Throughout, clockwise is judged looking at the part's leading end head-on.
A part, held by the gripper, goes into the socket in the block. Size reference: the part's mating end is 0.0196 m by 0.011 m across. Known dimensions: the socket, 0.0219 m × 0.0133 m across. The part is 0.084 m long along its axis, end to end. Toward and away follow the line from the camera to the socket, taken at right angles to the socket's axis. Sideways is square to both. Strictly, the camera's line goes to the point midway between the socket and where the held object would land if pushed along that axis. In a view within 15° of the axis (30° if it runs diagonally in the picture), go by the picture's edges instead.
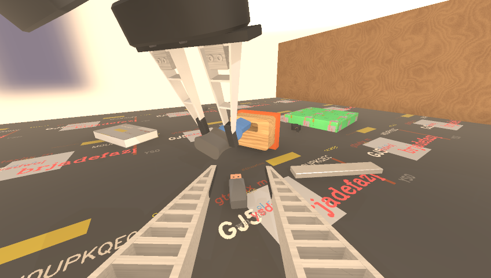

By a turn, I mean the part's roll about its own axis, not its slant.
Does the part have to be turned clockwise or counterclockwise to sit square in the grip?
Clockwise
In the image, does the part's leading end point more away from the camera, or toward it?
Away
